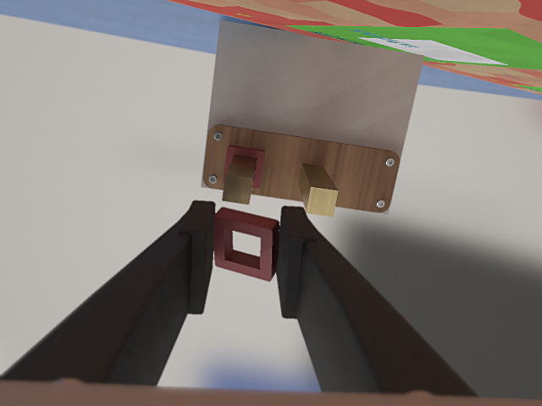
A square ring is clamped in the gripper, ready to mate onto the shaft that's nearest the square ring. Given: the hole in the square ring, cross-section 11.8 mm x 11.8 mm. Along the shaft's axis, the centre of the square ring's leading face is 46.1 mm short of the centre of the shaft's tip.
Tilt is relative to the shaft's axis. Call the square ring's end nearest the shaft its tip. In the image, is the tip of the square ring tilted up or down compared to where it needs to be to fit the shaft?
up
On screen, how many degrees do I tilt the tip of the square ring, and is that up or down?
14°, down
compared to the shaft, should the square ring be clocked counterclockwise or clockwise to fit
clockwise
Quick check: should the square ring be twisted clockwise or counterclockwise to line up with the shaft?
clockwise
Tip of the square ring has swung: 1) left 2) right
2
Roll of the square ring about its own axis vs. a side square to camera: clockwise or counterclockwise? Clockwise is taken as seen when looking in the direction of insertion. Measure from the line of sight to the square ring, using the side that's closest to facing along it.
Counterclockwise
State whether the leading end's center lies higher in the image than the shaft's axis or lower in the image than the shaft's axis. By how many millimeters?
4 mm lower
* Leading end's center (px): [250, 238]
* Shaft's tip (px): [237, 189]
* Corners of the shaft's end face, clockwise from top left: [225, 174], [253, 178], [249, 204], [221, 200]
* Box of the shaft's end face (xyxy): [221, 174, 253, 204]
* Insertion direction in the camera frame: [0.00, -0.26, 0.97]
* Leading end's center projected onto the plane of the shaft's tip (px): [254, 199]
